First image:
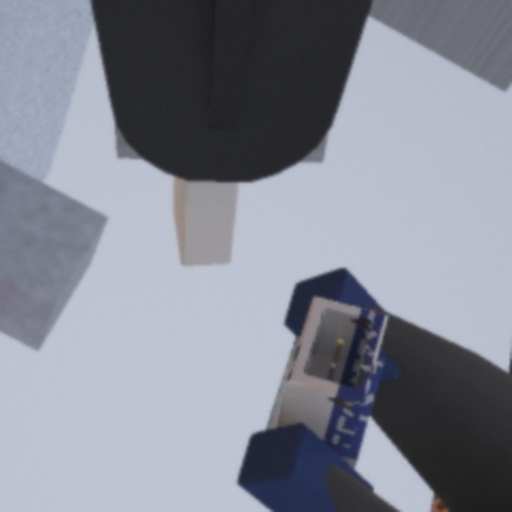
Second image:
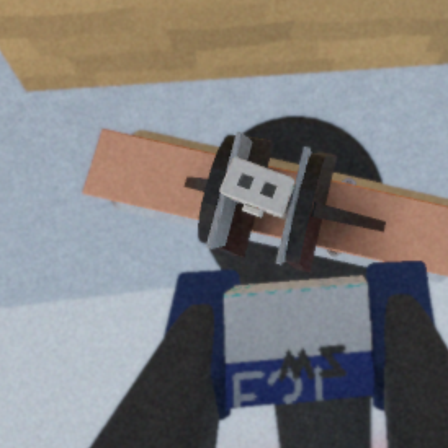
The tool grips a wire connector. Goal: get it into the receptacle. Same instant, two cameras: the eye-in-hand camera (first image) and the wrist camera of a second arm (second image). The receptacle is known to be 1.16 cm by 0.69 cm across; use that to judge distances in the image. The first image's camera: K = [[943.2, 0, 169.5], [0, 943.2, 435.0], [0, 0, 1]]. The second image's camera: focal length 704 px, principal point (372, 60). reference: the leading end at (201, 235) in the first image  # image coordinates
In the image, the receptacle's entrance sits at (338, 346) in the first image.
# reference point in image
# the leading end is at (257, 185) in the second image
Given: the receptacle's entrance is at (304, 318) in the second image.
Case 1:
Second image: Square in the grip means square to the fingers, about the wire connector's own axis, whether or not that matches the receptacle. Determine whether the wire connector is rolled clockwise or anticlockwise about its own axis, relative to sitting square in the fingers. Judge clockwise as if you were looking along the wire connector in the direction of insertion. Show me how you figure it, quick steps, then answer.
Across its leading end, its midline runs from (249, 204) to (264, 167)
Square in the fingers, that would run from (252, 204) to (262, 166)
So it's rolled about 7° anticlockwise
Answer: Anticlockwise

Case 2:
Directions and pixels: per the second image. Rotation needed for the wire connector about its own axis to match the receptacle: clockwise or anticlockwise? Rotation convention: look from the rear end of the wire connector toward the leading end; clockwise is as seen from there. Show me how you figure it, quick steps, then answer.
Across its leading end, its midline runs from (249, 204) to (264, 167)
Matched to the receptacle, that would run from (257, 205) to (256, 166)
So it's rolled about 24° anticlockwise
Answer: Clockwise

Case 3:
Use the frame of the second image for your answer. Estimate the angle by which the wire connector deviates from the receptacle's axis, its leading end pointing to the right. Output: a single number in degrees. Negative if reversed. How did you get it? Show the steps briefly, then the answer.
Leading end at (257, 185)
20 mm back along its center line: (261, 191)
If it were straight, that would be at (266, 190)
The difference has a component of 5.2 px to the left
At about 5.05 px/mm, that's 5.2 / 5.05 = 1.0 mm
Its rear end leans asin(1.0 / 20) = 3° that way, so its leading end points to the right
Answer: 3

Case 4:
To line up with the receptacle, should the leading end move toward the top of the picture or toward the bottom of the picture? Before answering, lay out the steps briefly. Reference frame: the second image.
Leading end at (257, 185), receptacle at (304, 318)
Gap along the axis ≈ 6.3 mm
Pushed straight in, it lands at (253, 183)
Its miss has a component of 135.1 px toward the top of the picture
Scale that way ≈ 6.43 px/mm
Offset = 135.1 / 6.43 = 21.0 mm
Answer: Down

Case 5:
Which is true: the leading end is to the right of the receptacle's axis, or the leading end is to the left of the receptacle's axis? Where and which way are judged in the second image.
Left

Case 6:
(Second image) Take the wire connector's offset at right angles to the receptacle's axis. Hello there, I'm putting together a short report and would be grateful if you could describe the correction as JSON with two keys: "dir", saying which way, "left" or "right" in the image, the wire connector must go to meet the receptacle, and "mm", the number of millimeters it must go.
{"dir": "right", "mm": 8.8}
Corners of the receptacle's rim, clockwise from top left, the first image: (323, 307), (373, 320), (354, 388), (302, 374)
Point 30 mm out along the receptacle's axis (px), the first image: (383, 178)
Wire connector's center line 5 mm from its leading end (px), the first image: (203, 207)
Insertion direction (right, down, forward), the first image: [0.00, 0.51, 0.86]
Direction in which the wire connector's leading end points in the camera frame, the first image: [-0.02, 0.55, 0.84]
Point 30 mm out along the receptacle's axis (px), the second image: (309, 298)
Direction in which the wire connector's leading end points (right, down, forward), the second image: [0.11, -0.23, -0.97]
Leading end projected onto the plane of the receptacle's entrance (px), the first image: (199, 266)

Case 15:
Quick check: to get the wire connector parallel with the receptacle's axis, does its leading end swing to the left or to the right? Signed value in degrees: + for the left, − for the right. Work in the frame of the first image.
-1

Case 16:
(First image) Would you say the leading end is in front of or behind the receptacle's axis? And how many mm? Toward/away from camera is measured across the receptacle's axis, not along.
Behind, 10.4 mm

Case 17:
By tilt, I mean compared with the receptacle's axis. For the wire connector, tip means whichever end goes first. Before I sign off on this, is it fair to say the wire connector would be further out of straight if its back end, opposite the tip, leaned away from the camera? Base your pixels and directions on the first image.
Yes

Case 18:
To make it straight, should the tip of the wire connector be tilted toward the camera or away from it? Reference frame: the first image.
The tip should be tilted 3° away from the camera.
